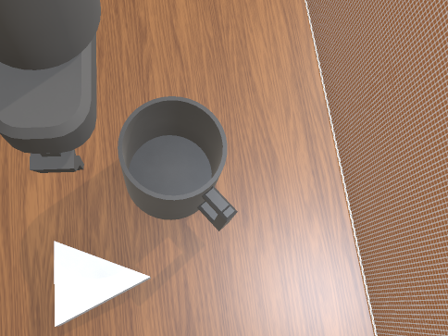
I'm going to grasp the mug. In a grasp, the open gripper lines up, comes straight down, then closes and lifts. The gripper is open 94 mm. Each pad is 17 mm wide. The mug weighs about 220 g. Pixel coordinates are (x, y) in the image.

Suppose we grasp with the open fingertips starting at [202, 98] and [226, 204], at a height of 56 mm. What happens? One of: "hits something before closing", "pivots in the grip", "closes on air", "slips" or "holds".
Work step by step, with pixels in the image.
Way in: a finger hits the mug at [218, 202].
Answer: hits something before closing
